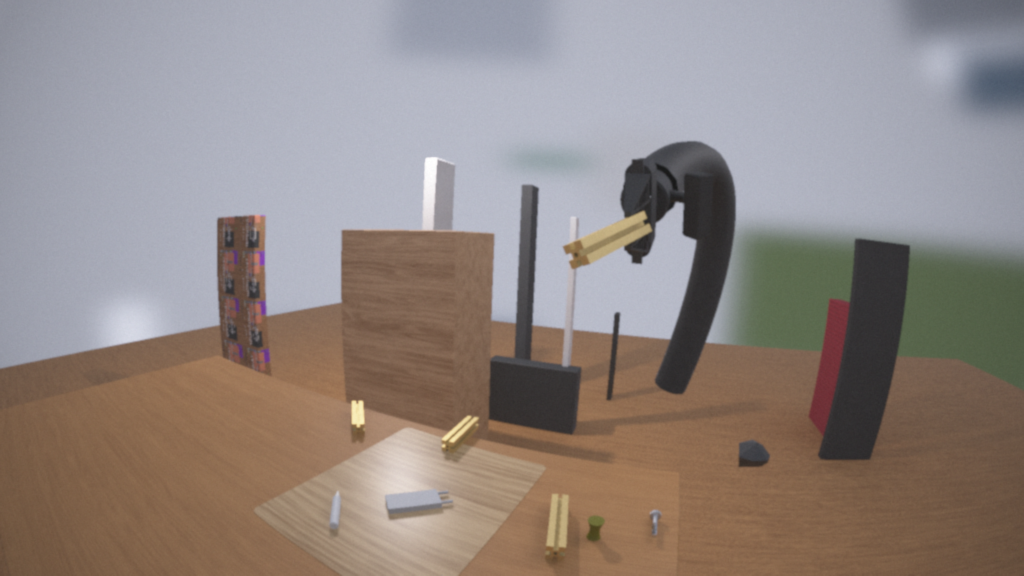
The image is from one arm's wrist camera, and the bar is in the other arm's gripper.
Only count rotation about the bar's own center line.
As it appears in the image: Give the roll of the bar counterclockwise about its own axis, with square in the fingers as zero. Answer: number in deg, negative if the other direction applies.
26
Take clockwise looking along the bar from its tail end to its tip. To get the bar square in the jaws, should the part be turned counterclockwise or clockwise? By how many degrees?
counterclockwise, 26 degrees
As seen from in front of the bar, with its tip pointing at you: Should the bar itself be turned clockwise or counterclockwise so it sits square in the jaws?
clockwise
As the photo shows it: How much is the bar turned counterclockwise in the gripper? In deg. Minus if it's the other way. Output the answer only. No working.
26
